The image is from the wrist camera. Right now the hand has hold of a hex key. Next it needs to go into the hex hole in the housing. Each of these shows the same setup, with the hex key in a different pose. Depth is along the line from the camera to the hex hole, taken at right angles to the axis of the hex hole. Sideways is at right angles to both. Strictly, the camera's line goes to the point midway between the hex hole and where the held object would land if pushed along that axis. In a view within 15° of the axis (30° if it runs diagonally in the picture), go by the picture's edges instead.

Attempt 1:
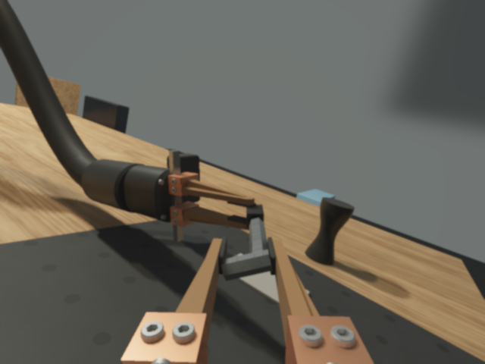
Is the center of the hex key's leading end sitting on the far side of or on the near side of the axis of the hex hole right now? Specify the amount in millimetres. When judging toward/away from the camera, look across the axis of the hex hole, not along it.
7.4 mm to the near side

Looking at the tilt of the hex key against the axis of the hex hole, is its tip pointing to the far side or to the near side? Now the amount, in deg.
0°

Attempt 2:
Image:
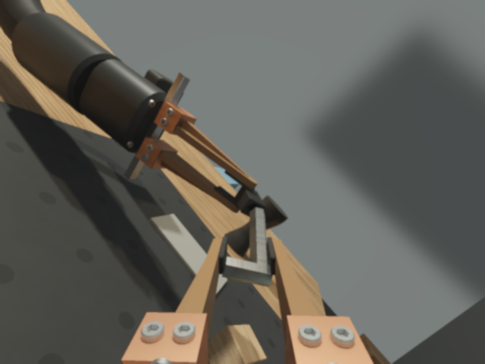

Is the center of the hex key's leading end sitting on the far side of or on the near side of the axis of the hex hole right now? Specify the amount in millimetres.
0.7 mm to the near side

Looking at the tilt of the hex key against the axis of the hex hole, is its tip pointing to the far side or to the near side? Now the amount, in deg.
2° to the near side

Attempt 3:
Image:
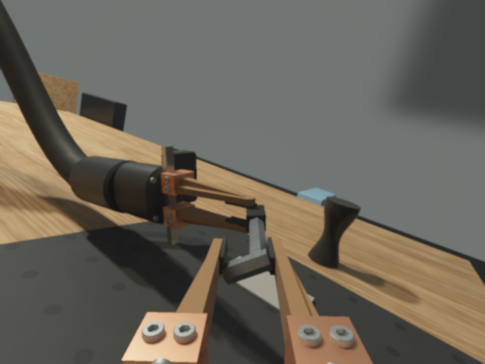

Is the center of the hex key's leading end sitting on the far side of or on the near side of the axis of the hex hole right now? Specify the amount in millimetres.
2.0 mm to the near side

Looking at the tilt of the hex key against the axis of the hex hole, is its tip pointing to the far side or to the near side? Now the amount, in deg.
0°

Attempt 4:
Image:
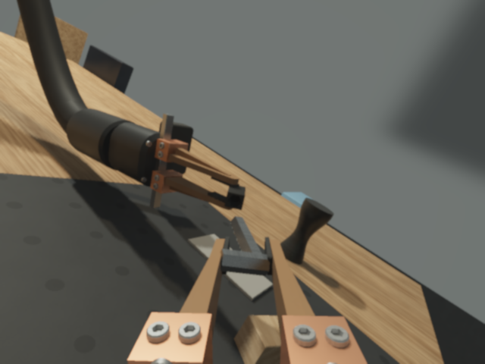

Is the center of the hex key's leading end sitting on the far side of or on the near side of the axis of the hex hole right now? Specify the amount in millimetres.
4.8 mm to the far side

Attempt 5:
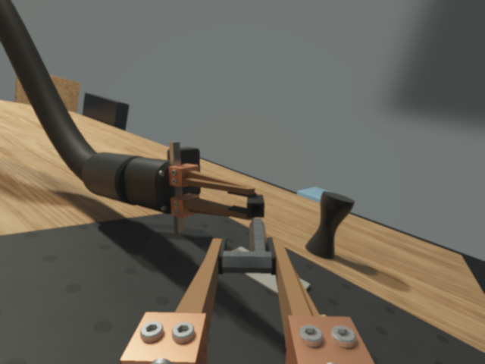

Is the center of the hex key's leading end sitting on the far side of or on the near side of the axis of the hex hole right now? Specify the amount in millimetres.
0.0 mm

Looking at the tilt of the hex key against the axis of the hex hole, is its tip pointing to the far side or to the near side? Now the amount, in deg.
0°

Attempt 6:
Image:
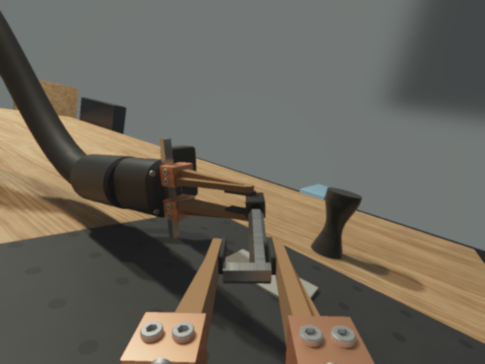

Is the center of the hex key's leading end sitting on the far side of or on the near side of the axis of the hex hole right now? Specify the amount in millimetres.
0.1 mm to the near side

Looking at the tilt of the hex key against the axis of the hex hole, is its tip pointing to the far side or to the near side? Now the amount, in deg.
15° to the near side

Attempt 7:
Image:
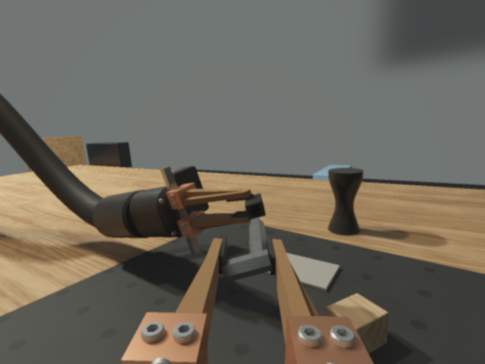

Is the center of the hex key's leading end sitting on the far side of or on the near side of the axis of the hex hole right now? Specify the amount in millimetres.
0.1 mm to the near side

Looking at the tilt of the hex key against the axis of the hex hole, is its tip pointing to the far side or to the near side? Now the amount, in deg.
0°

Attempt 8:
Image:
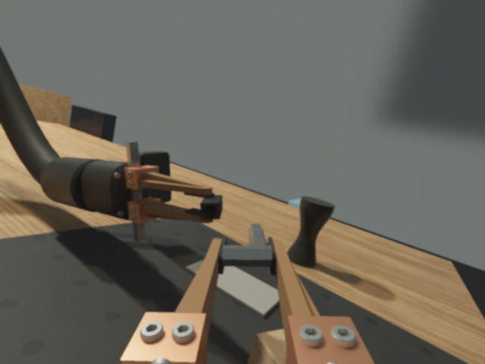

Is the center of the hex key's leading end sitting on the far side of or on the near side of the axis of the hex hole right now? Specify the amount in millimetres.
5.7 mm to the far side

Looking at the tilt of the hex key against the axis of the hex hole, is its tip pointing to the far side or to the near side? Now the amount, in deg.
5° to the far side
